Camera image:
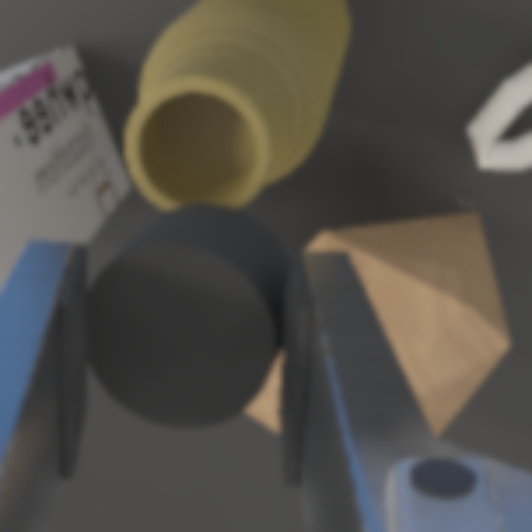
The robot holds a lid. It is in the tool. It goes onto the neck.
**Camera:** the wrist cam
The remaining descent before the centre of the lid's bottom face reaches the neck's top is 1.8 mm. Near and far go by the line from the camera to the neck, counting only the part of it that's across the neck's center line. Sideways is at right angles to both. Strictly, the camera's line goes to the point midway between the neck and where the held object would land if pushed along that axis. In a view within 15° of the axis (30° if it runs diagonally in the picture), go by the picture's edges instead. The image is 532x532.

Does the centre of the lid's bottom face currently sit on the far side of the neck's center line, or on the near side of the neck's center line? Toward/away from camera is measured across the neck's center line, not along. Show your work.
Leading end at [209, 289], neck at [197, 150]
Gap along the axis ≈ 1.8 mm
Pushed straight on, it lands at [212, 283]
Its miss has a component of 109.9 px to the far side
Scale that way ≈ 7.92 px/mm
Offset = 109.9 / 7.92 = 13.9 mm
Answer: far side
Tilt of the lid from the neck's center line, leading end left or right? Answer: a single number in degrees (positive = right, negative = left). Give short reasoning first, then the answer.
Leading end at [209, 289]
10 mm back along its center line: [188, 320]
If it were straight, that would be at [193, 324]
The difference has a component of 6.4 px left
At about 9.1 px/mm, that's 6.4 / 9.1 = 0.7 mm
Its back end leans asin(0.7 / 10) = 4° that way, so its leading end points right
Answer: +4
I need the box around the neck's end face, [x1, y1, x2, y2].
[124, 78, 270, 220]
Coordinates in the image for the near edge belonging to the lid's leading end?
[250, 215]
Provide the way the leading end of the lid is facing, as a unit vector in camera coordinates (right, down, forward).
[0.25, -0.20, 0.95]
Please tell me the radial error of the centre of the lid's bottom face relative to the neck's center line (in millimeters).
16.5 mm
